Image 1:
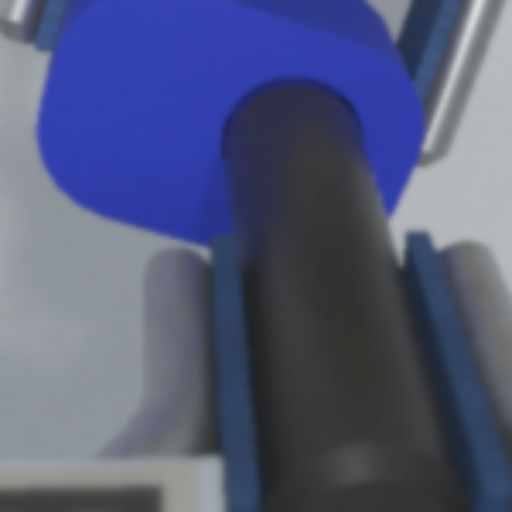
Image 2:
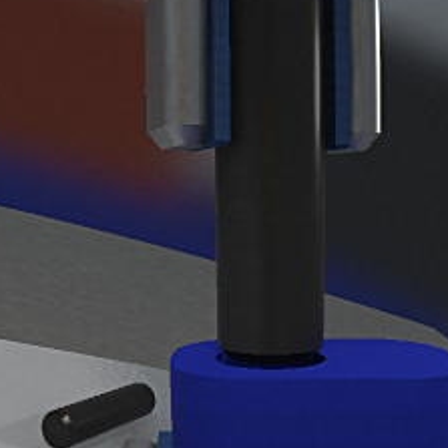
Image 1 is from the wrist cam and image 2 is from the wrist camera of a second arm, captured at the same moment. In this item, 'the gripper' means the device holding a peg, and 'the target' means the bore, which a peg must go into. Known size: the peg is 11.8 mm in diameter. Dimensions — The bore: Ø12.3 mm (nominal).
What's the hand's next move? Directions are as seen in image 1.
It's lined up and straight, so slide it straight in.
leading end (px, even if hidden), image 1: (292, 142)
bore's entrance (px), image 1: (292, 142)
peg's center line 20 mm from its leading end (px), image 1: (314, 258)
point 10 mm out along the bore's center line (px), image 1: (302, 195)
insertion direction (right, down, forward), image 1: [-0.01, -0.52, 0.85]
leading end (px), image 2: (270, 356)
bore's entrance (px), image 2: (270, 357)
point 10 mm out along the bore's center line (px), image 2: (270, 268)
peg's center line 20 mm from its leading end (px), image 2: (270, 175)
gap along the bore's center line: 0.1 mm
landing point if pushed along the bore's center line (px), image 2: (270, 357)
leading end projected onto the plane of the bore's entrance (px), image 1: (292, 142)
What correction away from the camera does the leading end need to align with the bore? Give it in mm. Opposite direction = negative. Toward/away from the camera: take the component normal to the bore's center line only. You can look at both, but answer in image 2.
0.0
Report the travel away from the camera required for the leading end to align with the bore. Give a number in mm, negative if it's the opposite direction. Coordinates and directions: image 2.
0.0
